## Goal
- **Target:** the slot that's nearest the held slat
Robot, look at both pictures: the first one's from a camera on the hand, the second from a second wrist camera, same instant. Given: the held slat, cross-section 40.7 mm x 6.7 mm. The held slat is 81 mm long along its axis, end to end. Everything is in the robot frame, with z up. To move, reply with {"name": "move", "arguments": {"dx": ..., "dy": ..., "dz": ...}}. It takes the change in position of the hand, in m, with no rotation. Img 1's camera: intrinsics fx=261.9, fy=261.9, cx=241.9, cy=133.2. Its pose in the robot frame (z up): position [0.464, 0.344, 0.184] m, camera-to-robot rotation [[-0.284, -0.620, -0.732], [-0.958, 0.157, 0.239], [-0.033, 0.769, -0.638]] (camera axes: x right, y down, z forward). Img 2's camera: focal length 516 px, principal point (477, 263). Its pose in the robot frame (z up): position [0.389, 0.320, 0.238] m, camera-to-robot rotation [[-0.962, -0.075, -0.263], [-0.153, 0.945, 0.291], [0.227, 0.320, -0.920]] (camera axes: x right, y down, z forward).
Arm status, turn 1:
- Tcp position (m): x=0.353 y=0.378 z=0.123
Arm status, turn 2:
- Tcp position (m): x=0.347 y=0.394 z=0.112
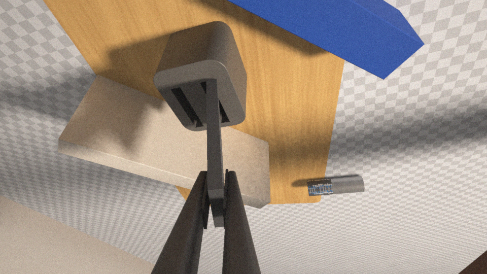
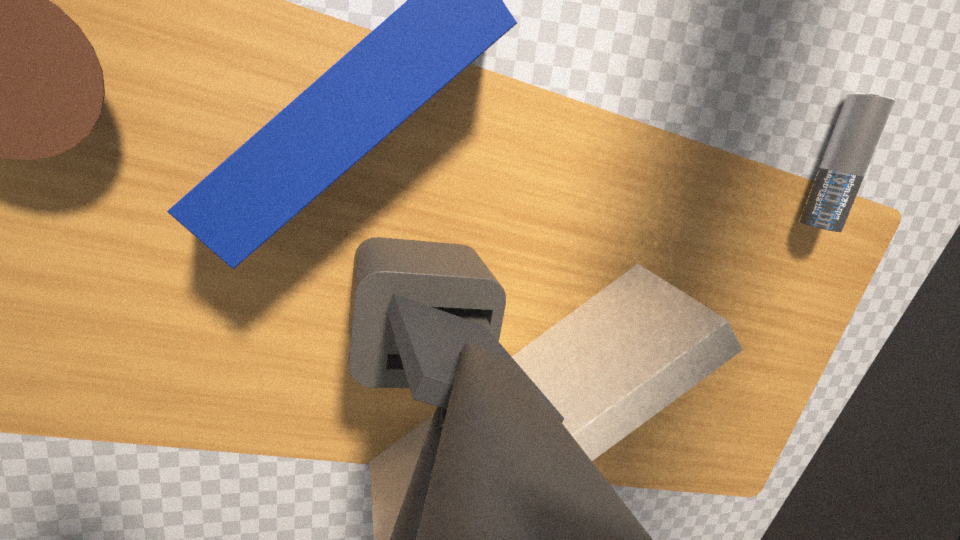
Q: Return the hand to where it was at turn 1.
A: {"name": "move", "arguments": {"dx": 0.006, "dy": -0.016, "dz": 0.011}}
